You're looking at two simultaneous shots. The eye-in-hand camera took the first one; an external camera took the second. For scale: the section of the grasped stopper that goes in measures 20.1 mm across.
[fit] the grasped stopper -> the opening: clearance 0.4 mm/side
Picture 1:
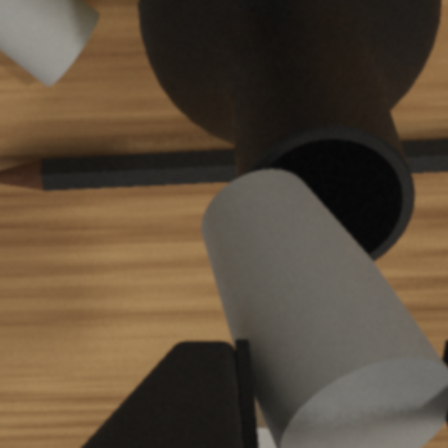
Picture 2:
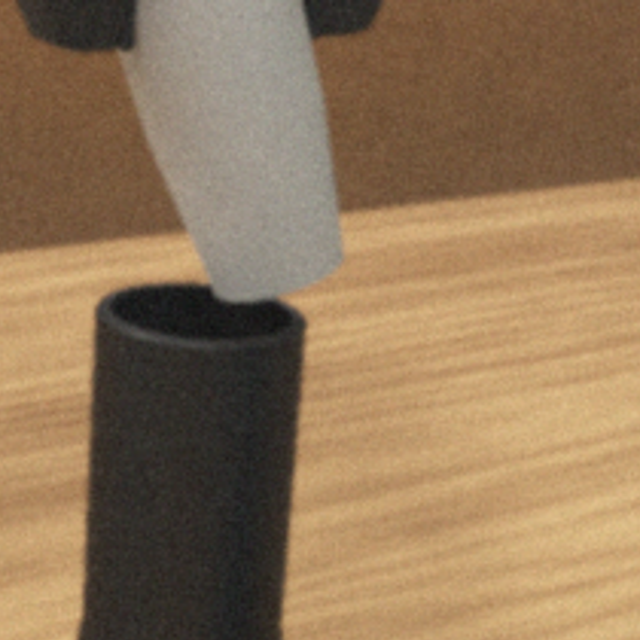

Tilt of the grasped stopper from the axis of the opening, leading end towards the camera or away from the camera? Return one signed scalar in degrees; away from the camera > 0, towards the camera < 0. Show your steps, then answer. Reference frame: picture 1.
If it were straight, the grasped stopper would be seen about 32° from end-on
It's seen about 45° from end-on
Its back end leans 45 - 32 = 13° away from the camera, so its leading end points towards the camera
So: -13
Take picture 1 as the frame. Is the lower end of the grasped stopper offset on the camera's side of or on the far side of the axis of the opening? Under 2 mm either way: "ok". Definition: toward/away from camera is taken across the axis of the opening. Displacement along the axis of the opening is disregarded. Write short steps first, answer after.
Picture 1: leading end at [255, 216], opening at [326, 206]
Picture 2: leading end at [279, 273], opening at [201, 311]
Let g be the gap along the axis, d the offset away from picture 1's camera, and s the offset to the right in picture 1
s ≈ -9.7 mm
In picture 1 it looks -0.7 mm out along the axis: 0.53 g + 0.85 d + 0.05 s = -0.7
In picture 2 it looks 5.0 mm out along the axis: 0.96 g + 0.2 d - 0.2 s = 5.0
Solving: g = 3.7 mm, d = -2.6 mm
So: camera's side
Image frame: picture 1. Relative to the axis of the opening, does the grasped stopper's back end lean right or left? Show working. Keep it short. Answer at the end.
Leading end at [255, 216]
30 mm back along its center line: [343, 376]
If it were straight, that would be at [268, 355]
The difference has a component of 70.9 px right
At about 8.78 px/mm, that's 70.9 / 8.78 = 8.1 mm
Its back end leans asin(8.1 / 30) = 16° that way, so its leading end points left
So: right
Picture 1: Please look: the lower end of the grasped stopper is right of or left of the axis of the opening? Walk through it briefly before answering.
Leading end at [255, 216], opening at [326, 206]
Gap along the axis ≈ 3.7 mm
Pushed straight in, it lands at [254, 202]
Its miss has a component of 71.0 px left
Scale that way ≈ 7.3 px/mm
Offset = 71.0 / 7.3 = 9.7 mm
So: left
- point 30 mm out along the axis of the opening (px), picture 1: [352, 340]
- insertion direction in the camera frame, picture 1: [0.02, -0.61, 0.79]
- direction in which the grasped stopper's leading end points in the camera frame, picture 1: [-0.29, -0.70, 0.66]
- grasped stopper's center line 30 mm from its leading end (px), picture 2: [207, 17]
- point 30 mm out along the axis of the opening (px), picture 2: [218, 43]
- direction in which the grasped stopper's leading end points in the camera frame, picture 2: [0.25, 0.84, 0.48]
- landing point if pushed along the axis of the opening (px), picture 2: [276, 304]
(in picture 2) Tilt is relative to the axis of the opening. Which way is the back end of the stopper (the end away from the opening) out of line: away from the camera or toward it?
Toward it
